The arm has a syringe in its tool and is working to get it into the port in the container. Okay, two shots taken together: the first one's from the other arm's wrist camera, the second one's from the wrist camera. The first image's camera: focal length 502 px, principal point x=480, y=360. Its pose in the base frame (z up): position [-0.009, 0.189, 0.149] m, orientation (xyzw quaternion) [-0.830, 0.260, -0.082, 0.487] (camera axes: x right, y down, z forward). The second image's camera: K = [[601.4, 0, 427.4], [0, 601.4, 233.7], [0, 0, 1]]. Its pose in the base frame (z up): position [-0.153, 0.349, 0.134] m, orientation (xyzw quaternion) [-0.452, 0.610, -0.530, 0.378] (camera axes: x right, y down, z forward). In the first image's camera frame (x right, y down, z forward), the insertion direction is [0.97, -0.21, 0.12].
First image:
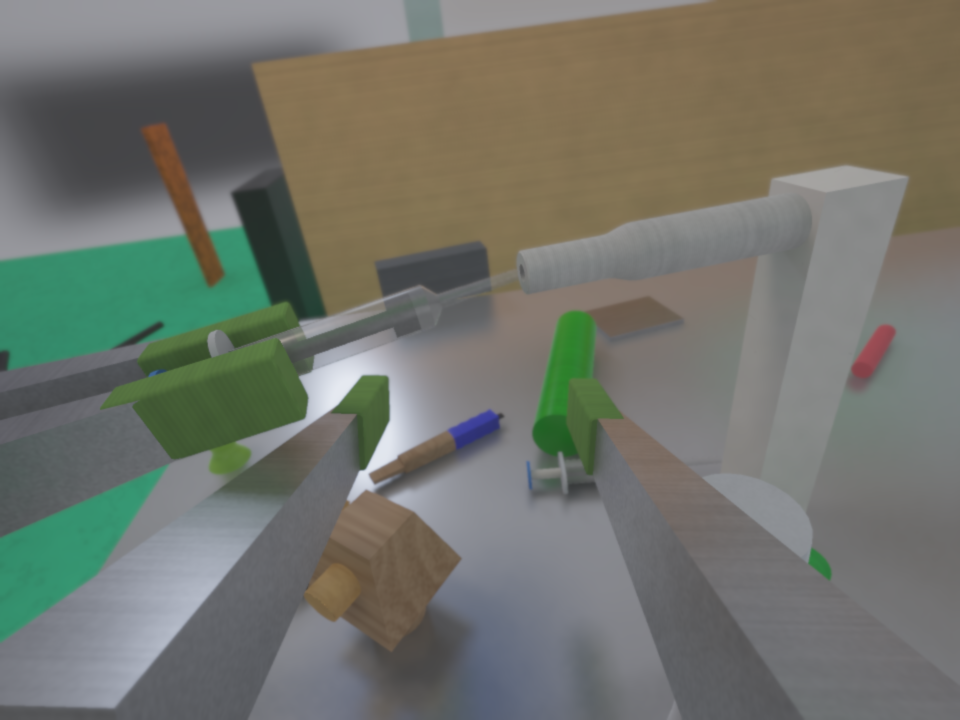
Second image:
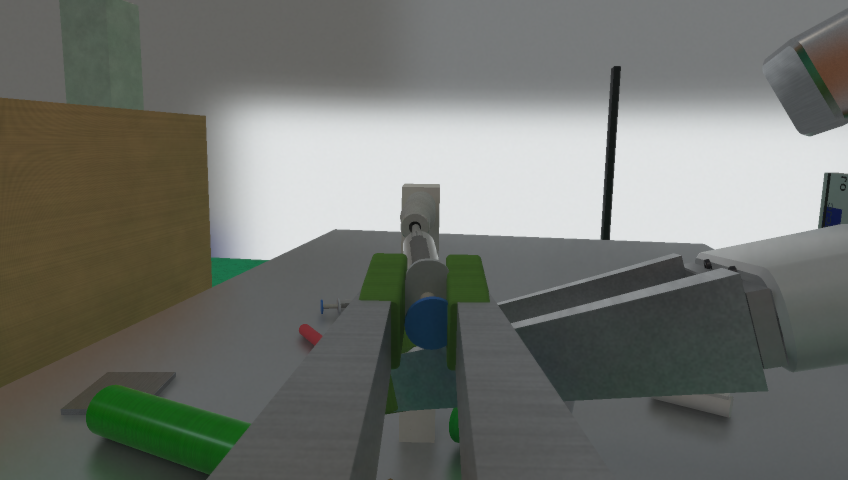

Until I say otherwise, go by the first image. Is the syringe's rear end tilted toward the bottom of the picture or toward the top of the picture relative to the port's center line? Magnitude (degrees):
8° down
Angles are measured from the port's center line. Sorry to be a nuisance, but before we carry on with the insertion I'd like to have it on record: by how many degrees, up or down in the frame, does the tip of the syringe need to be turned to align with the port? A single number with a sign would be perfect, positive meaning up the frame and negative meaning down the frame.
-8°
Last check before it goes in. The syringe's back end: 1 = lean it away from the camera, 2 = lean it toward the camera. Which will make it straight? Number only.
1
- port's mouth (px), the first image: x=522, y=273
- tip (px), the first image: x=516, y=274
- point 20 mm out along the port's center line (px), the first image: x=442, y=288
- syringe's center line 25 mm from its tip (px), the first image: x=420, y=308
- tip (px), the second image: x=415, y=227
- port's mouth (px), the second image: x=414, y=227
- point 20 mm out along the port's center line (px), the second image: x=412, y=235
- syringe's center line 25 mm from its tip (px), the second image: x=419, y=248
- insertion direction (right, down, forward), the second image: [0.02, -0.15, 0.99]
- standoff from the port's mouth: 1 mm
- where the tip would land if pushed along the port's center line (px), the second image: x=415, y=227
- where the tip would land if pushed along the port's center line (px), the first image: x=522, y=273
